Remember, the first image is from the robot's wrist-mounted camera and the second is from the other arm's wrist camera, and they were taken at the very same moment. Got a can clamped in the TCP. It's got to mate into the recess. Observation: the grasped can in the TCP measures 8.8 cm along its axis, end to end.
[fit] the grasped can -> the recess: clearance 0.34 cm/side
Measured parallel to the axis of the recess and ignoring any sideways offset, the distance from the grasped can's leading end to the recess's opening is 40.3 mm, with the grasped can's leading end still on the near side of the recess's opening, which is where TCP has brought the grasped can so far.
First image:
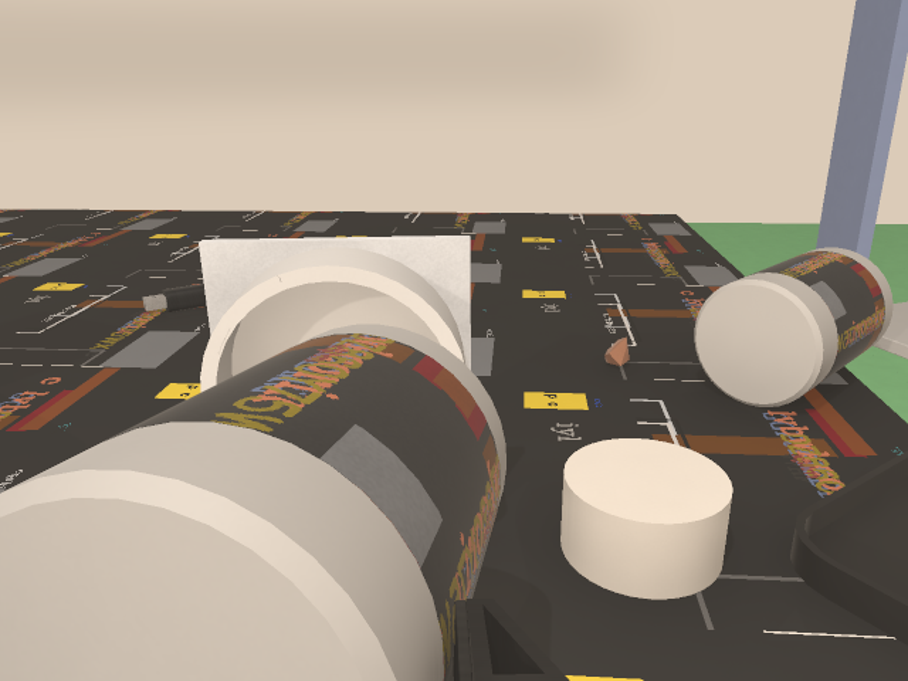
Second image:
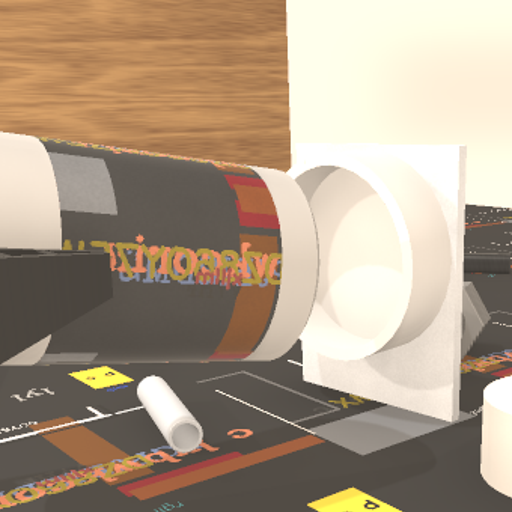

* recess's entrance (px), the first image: x=335, y=394
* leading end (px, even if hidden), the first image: x=377, y=451
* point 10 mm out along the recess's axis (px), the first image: x=331, y=411
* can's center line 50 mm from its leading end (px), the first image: x=284, y=563
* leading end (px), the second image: x=271, y=266
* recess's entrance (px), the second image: x=331, y=259
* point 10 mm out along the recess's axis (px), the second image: x=311, y=263
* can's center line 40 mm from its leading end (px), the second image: x=142, y=259
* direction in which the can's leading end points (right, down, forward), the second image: [0.81, -0.03, 0.58]
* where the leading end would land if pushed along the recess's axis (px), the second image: x=361, y=249
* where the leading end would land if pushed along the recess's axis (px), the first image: x=386, y=377

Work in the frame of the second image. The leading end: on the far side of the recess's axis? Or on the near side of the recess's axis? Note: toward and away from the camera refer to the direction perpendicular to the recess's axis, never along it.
near side

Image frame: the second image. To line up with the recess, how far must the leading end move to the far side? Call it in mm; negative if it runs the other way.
14.4

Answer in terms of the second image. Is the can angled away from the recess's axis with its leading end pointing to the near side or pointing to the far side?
near side

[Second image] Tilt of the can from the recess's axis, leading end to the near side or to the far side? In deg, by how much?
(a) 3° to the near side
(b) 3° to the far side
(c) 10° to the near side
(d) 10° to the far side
c

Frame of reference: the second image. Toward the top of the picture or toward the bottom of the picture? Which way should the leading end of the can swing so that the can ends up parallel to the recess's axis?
up

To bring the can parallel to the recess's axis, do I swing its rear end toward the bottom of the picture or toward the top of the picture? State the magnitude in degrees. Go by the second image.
down, 12°
